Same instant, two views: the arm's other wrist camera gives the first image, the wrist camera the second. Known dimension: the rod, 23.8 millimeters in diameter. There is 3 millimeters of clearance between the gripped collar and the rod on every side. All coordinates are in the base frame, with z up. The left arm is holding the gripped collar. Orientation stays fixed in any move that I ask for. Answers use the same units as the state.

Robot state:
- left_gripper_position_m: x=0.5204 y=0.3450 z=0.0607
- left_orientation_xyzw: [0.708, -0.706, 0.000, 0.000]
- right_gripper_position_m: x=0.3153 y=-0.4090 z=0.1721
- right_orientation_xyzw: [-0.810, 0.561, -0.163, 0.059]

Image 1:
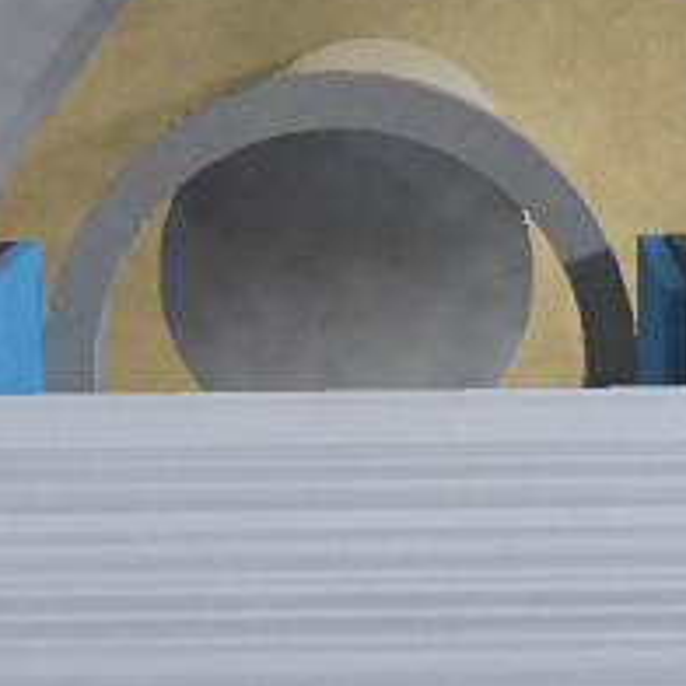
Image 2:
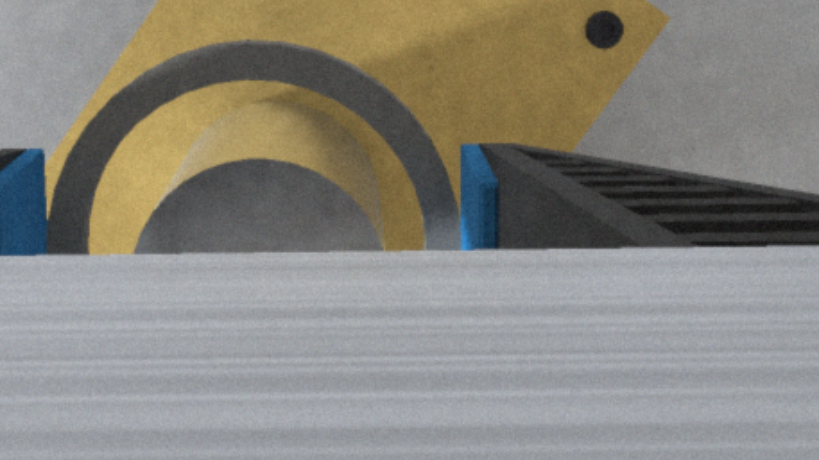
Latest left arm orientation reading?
[0.708, -0.706, 0.000, 0.000]
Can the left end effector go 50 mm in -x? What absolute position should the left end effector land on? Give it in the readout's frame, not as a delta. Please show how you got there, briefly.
Now at x=0.5204 y=0.3450 z=0.0607
Move by x=-0.0500 y=0.0000 z=0.0000
x: 0.5204 - 0.0500 = 0.4704
y: 0.3450 + 0.0000 = 0.3450
z: 0.0607 + 0.0000 = 0.0607
=> x=0.4704 y=0.3450 z=0.0607
